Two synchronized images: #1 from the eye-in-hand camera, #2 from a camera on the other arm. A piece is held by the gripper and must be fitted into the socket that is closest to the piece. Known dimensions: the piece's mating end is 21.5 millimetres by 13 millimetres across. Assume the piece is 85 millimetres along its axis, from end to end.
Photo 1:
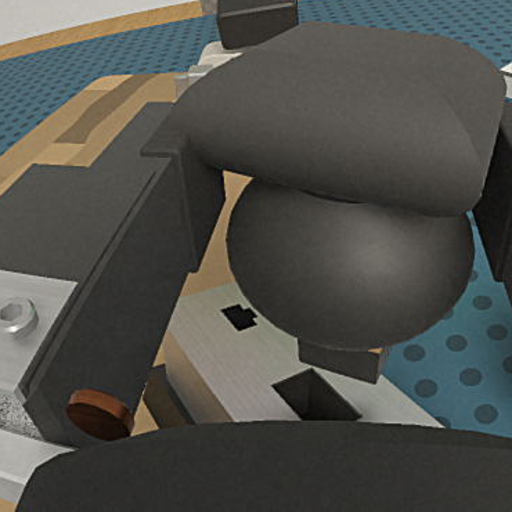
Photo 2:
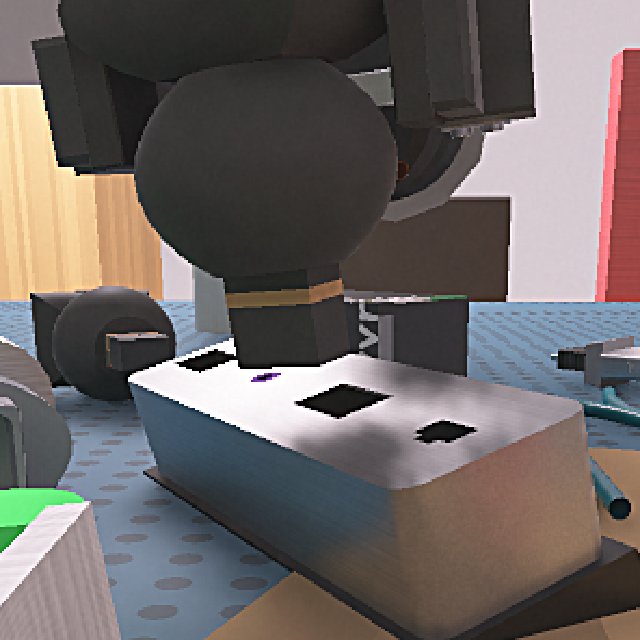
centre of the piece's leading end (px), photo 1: (345,357)
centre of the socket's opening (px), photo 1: (315,401)
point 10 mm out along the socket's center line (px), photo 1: (318,377)
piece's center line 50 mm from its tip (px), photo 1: (350,202)
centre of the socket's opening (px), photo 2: (341,399)
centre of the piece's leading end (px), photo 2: (294,361)
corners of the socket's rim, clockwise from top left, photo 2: (294,403), (342,383), (390,396), (339,417)
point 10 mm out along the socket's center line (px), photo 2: (330,358)
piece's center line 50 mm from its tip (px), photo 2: (258,117)
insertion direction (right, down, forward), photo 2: [0.23, 0.89, 0.40]
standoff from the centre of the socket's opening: 12.2 mm
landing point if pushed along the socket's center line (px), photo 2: (307,413)
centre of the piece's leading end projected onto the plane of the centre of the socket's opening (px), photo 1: (340,387)

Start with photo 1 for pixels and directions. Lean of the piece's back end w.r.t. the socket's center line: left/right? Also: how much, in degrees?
left, 5°

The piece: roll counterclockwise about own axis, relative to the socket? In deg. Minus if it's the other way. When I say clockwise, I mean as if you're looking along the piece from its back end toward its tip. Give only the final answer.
30

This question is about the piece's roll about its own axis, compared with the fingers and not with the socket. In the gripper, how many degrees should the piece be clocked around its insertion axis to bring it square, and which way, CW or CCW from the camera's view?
20° CCW

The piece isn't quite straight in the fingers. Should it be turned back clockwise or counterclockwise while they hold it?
It should be turned back counterclockwise, 20 degrees.

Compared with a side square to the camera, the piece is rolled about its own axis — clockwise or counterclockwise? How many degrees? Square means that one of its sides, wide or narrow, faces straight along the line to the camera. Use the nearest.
clockwise, 19°

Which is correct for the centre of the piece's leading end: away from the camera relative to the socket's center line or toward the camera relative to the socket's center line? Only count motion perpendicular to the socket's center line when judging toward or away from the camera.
away

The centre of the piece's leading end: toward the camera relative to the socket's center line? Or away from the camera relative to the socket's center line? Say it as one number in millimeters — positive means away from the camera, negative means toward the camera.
6.6

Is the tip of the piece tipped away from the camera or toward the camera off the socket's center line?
away

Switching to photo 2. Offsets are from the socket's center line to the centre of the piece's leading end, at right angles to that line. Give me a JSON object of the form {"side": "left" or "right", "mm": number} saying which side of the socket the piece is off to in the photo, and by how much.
{"side": "left", "mm": 8.1}

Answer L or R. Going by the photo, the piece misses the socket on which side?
L
